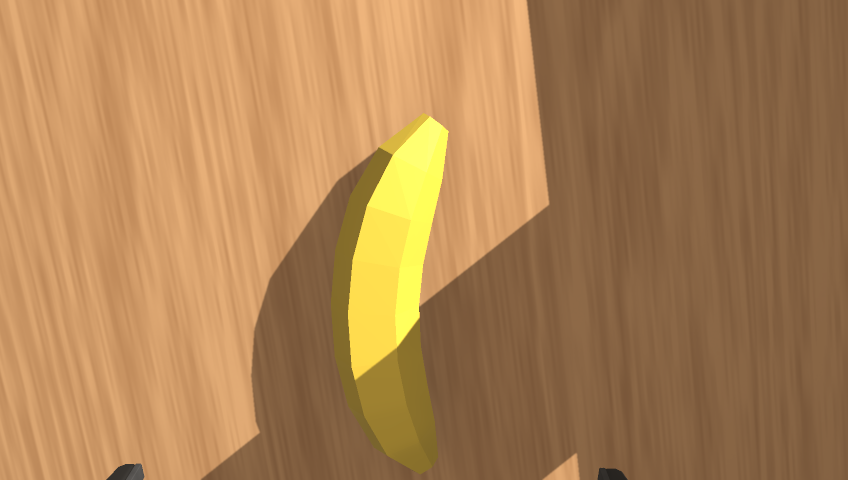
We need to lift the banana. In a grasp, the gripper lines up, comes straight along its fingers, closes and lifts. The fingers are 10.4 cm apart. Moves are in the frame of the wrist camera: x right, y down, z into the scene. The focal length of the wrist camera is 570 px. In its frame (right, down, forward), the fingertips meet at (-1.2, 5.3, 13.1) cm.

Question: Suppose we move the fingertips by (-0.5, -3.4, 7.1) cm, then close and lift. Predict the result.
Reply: It's held firmly, and lifts cleanly.

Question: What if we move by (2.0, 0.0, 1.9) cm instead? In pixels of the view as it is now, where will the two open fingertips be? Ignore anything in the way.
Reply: (256, 439) and (651, 443)

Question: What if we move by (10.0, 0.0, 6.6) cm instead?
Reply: (529, 392) and (830, 395)

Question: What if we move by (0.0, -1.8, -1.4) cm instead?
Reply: (110, 409) and (618, 413)
